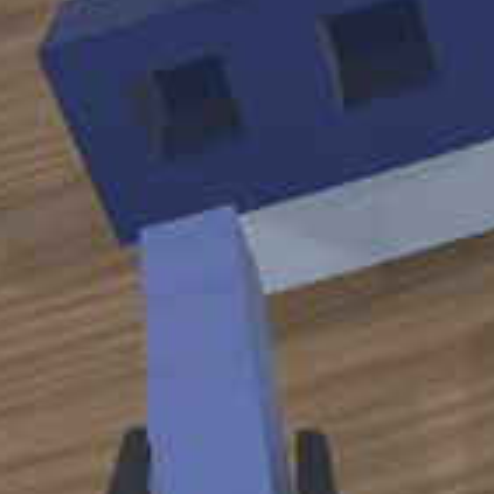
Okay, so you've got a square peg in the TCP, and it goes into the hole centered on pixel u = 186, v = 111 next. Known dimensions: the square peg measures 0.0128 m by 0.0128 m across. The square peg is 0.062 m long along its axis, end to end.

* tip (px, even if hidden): (200, 248)
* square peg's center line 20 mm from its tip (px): (210, 352)
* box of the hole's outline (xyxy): [122, 52, 250, 167]
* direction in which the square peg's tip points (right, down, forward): [-0.12, -0.45, 0.88]
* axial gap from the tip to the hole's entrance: 21.3 mm
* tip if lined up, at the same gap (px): (175, 178)
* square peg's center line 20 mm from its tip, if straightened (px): (191, 332)
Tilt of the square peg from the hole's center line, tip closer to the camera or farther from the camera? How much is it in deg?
8 degrees closer
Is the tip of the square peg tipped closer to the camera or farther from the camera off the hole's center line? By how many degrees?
8 degrees closer
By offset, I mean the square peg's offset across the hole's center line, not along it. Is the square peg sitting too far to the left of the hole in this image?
No
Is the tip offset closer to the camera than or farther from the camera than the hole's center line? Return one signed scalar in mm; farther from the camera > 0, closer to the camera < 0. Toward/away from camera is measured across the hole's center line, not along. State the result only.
+10.0
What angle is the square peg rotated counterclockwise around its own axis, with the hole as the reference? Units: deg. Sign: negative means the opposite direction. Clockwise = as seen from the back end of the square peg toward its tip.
-2
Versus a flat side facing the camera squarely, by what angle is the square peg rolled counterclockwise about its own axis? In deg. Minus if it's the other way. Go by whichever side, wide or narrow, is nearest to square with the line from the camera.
+14
